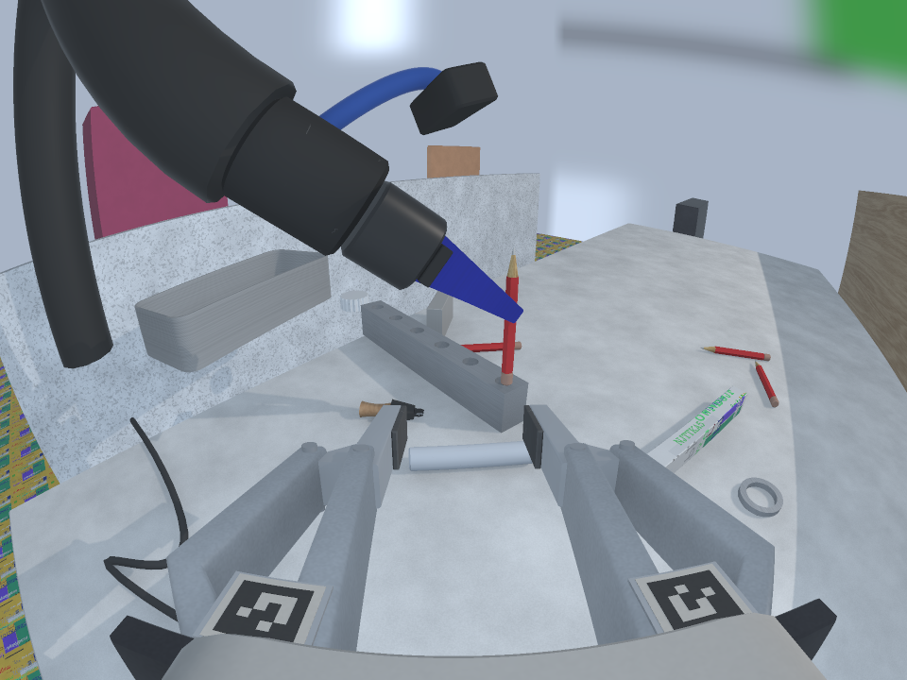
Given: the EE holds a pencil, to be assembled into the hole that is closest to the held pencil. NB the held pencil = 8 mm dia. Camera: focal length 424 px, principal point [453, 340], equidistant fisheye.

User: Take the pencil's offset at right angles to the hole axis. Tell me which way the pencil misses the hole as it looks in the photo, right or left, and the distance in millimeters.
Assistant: Right, 2.0 millimeters
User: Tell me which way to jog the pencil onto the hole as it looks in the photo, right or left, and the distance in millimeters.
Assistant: Left, 2.0 millimeters
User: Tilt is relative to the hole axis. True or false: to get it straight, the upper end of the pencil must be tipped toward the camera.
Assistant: True
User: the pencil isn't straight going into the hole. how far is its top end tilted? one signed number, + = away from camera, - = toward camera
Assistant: +2°
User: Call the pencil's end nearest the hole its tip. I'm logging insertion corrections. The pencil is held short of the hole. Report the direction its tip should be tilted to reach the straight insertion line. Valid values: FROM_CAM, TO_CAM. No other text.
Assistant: FROM_CAM
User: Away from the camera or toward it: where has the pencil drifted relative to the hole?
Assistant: Toward it
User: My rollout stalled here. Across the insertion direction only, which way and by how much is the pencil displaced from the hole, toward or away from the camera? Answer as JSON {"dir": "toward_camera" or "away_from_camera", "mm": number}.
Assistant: {"dir": "toward_camera", "mm": 9.1}
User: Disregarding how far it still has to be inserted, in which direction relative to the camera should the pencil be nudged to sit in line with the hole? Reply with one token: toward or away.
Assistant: away
